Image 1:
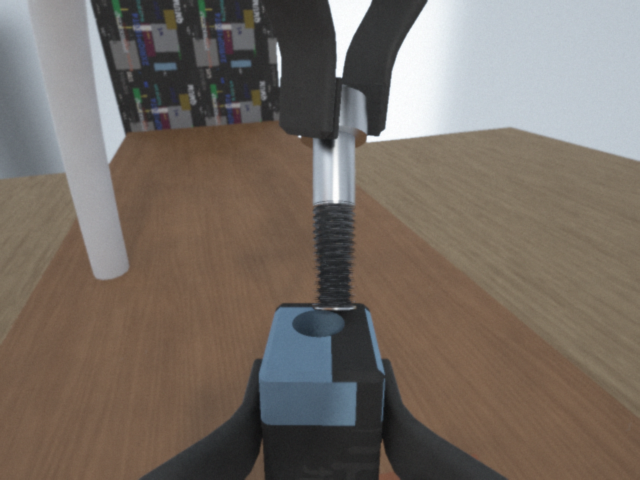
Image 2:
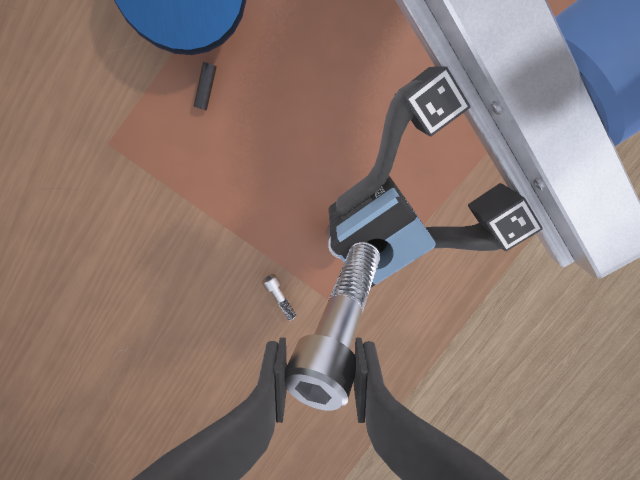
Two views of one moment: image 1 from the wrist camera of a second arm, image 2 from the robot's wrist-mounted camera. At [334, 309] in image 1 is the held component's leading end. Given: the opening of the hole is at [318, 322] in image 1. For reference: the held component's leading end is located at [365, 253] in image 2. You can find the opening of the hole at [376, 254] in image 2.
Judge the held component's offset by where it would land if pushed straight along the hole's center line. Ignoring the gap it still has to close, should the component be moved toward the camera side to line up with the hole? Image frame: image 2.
No

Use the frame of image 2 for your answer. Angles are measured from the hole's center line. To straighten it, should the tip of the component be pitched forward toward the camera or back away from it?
The tip should be pitched back away from the camera.

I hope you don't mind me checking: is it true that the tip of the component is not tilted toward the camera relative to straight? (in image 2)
No

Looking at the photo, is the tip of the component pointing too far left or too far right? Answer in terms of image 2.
It's pointing too far right.

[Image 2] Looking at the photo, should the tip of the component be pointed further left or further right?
It should be pointed further left.

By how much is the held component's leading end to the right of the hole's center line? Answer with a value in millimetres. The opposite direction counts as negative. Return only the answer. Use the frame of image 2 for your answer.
-4

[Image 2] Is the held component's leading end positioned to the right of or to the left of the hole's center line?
Left

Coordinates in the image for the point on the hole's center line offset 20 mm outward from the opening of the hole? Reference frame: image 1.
[318, 248]

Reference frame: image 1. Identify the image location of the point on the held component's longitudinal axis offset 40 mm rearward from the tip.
[333, 161]

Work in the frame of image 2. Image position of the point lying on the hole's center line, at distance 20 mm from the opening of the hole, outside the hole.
[384, 281]

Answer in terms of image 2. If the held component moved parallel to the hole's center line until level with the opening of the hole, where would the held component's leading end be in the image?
[364, 250]

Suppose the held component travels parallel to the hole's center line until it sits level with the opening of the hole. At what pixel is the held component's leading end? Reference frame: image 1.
[334, 317]
